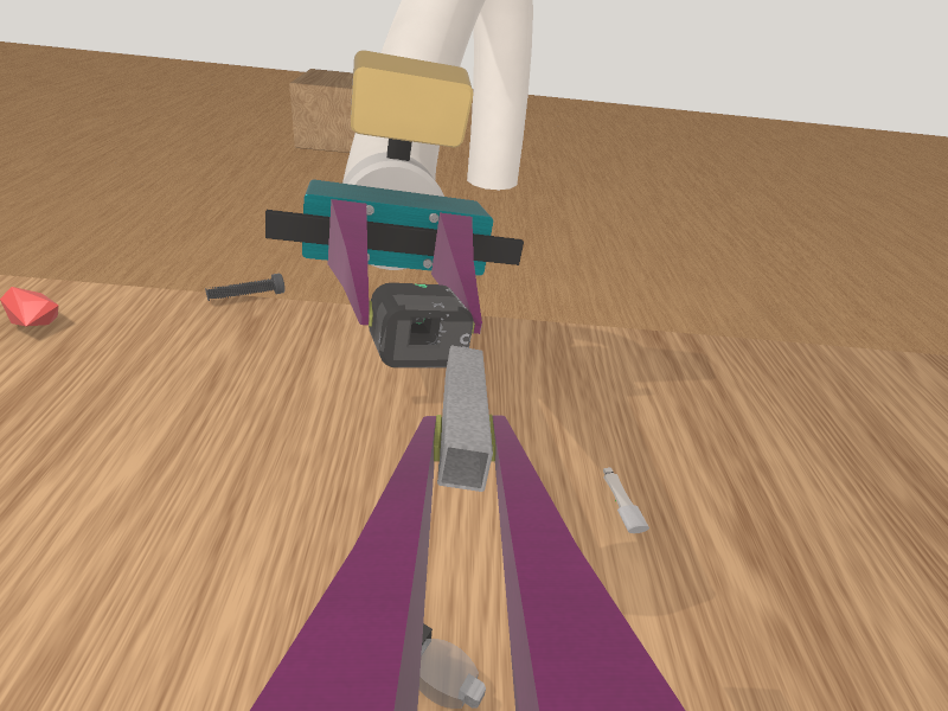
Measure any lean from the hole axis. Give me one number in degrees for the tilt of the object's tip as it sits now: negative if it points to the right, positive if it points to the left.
-18°
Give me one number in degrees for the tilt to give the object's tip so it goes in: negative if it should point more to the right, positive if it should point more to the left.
+18°
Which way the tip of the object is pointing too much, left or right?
It points too much to the right.
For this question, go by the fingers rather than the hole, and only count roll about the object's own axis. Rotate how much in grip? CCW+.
+10°
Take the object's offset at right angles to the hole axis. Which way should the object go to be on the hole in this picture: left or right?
left
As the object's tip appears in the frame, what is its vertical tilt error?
Tip tilted down
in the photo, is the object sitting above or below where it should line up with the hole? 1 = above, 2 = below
1
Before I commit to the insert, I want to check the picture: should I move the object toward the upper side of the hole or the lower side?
Move it toward the lower side in the picture.
